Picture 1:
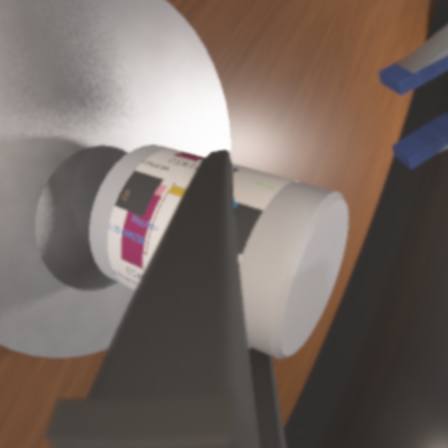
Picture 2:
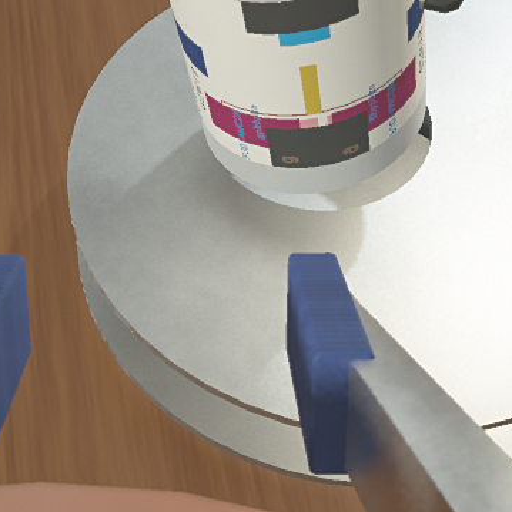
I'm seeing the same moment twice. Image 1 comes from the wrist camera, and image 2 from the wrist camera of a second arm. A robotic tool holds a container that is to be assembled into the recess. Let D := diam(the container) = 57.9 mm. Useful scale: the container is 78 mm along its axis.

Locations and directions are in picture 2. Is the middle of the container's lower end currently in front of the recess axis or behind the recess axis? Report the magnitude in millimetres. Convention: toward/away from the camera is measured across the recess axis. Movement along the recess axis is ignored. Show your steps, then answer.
Picture 2: leading end at (313, 111), recess at (318, 121)
Picture 1: leading end at (140, 213), recess at (101, 219)
Let g be the gap along the axis, d the offset away from picture 2's camera, and s the offset to the right in picture 2
s ≈ -1.7 mm
In picture 2 it looks 2.5 mm out along the axis: 0.7 g + 0.72 d = 2.5
In picture 1 it looks 14.3 mm out along the axis: 0.6 g - 0.44 d - 0.67 s = 14.3
Solving: g = 14.3 mm, d = -10.4 mm
Answer: 10.4 mm in front
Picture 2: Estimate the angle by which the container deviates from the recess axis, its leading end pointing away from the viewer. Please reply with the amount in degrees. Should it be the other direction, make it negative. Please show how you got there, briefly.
Leading end at (313, 111)
30 mm back along its center line: (301, 22)
If it were straight, that would be at (324, 20)
The difference has a component of 3.1 px toward the viewer
At about 2.93 px/mm, that's 3.1 / 2.93 = 1.1 mm
Its tail end leans asin(1.1 / 30) = 2° that way, so its leading end points away from the viewer
Answer: 2
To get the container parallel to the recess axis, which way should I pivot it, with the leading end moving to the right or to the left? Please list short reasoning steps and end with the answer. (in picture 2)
Leading end at (313, 111)
30 mm back along its center line: (301, 22)
If it were straight, that would be at (324, 20)
The difference has a component of 22.2 px to the left
At about 4.22 px/mm, that's 22.2 / 4.22 = 5.3 mm
Its tail end leans asin(5.3 / 30) = 10° that way, so its leading end points to the right
Answer: Left
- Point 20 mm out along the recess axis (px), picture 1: (130, 229)
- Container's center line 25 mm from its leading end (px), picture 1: (188, 231)
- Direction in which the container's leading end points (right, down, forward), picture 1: [-0.85, -0.27, 0.45]
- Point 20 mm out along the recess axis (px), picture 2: (325, 67)
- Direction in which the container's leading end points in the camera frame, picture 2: [0.17, 0.49, 0.86]
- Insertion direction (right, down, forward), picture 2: [-0.01, 0.51, 0.86]
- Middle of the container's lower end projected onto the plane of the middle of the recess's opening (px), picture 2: (309, 149)
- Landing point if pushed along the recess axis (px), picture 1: (119, 207)
